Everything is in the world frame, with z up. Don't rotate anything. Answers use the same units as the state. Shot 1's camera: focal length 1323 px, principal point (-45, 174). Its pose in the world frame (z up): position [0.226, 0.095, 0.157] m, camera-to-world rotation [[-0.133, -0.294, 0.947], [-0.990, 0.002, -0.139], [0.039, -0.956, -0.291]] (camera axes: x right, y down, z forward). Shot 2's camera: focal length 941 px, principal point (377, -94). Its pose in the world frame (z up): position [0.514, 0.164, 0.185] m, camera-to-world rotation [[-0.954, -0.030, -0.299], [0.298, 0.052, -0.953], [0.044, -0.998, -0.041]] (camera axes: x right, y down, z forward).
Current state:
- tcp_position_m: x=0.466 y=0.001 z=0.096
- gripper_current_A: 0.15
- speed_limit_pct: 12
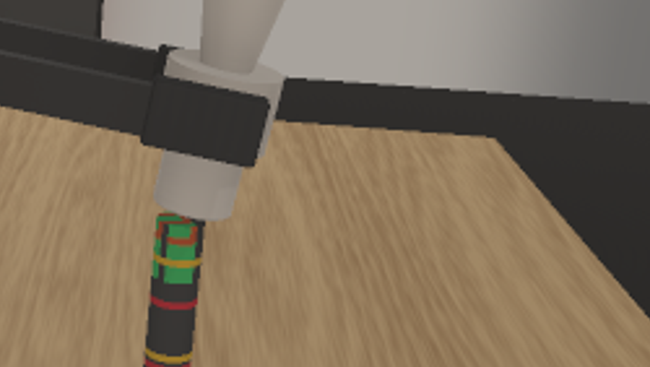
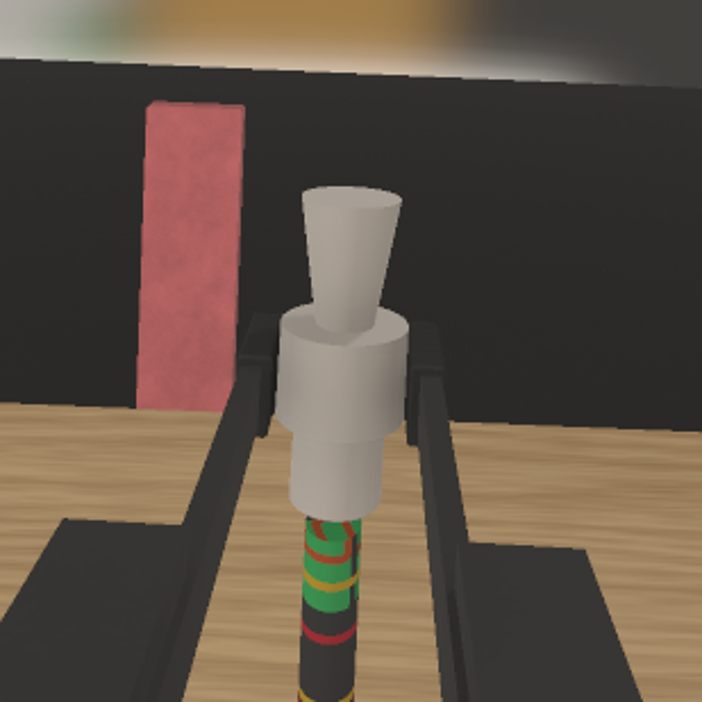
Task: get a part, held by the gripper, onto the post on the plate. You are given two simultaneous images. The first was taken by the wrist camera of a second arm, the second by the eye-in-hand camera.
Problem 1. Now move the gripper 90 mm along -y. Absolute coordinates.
x=0.466 y=-0.089 z=0.096

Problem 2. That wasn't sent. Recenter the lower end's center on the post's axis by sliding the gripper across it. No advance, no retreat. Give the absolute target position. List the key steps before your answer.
Now at x=0.466 y=0.001 z=0.096
Move by x=0.001 y=0.002 z=0.000
x: 0.466 + 0.001 = 0.467
y: 0.001 + 0.002 = 0.003
z: 0.096 + 0.000 = 0.096
So: x=0.467 y=0.003 z=0.096

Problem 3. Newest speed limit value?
12%
